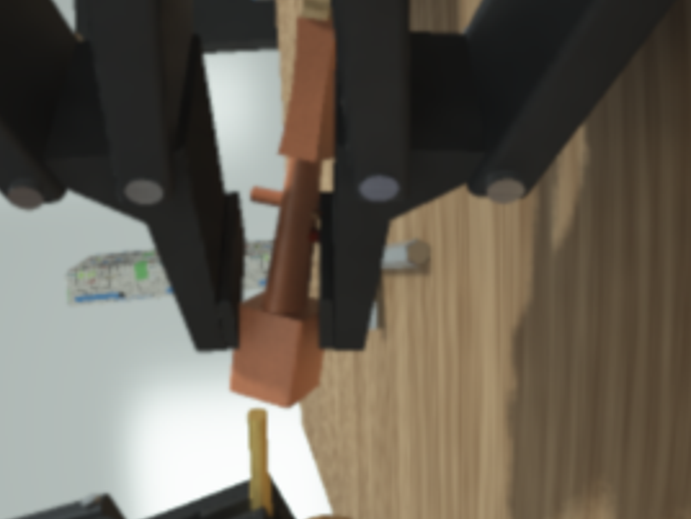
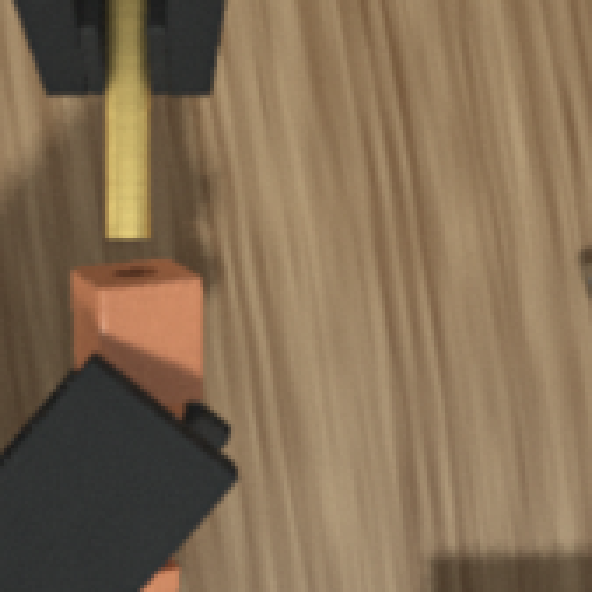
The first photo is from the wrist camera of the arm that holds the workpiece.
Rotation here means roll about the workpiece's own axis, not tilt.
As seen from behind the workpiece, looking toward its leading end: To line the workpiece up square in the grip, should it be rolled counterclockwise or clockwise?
counterclockwise
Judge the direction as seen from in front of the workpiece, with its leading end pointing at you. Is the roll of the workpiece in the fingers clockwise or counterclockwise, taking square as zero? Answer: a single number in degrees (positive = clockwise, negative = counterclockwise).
-22
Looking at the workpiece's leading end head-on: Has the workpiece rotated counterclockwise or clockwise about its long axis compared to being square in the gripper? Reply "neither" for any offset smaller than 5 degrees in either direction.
counterclockwise
